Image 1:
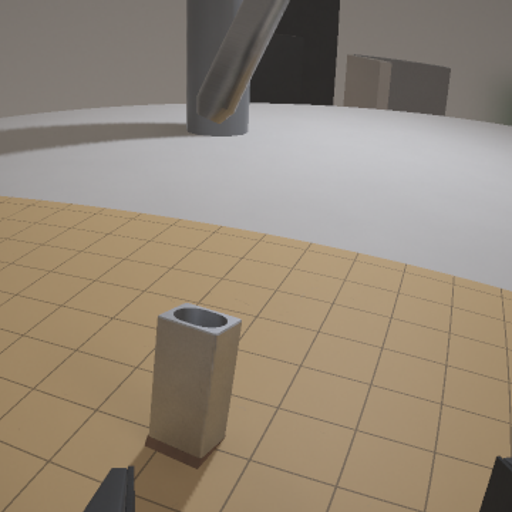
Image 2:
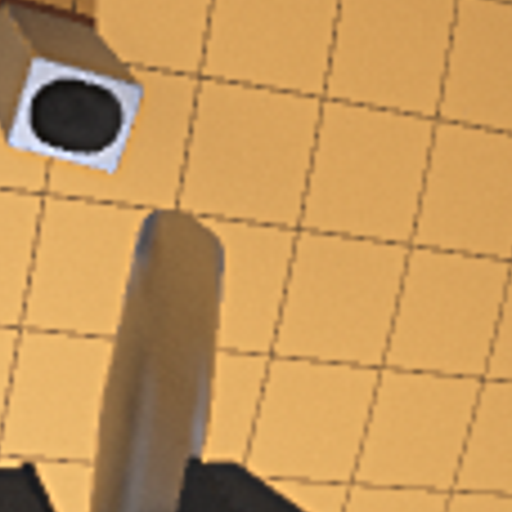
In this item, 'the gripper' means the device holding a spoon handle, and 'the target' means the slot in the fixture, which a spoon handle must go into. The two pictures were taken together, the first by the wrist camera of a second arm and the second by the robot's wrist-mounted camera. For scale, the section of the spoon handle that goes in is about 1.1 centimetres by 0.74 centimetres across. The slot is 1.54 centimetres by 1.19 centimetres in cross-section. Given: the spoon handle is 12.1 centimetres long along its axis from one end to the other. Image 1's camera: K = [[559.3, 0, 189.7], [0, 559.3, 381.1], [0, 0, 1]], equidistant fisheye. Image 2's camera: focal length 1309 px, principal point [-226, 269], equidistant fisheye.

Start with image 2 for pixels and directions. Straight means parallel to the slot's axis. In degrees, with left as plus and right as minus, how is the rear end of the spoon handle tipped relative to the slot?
+18°
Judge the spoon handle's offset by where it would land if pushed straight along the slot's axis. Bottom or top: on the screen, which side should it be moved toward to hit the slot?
bottom
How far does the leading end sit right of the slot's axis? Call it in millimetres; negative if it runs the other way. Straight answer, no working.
2.8
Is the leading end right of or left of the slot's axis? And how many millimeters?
Right, 2.8 mm
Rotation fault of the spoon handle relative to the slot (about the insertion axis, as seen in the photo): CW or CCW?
CW
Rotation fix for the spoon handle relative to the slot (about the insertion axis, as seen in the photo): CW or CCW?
CCW
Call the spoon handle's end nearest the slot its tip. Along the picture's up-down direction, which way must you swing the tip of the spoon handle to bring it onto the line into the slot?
Downward
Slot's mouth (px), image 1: [200, 317]
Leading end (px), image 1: [208, 119]
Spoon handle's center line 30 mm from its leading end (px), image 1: [260, 12]
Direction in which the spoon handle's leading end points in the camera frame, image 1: [-0.41, 0.80, 0.45]
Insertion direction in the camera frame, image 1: [-0.10, 0.88, 0.47]
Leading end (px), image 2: [183, 230]
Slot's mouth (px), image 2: [76, 116]
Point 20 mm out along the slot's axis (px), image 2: [102, 158]
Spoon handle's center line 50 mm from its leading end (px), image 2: [144, 479]
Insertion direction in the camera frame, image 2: [0.03, -0.41, 0.91]
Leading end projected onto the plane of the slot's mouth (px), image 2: [94, 100]
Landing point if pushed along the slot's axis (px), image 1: [187, 318]
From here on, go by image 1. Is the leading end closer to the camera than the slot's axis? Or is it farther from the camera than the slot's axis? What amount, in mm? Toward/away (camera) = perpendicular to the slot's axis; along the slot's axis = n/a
Closer, 1.9 mm
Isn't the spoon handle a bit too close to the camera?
Yes
